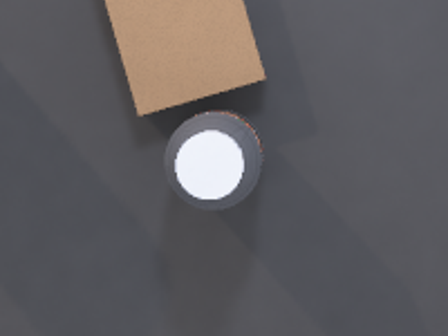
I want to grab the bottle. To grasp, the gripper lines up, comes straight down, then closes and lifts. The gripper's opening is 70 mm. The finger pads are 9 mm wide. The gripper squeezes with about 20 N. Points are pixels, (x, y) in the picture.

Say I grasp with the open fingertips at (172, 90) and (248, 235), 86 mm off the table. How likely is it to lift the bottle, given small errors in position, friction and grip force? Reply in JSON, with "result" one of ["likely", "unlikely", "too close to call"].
{"result": "likely"}
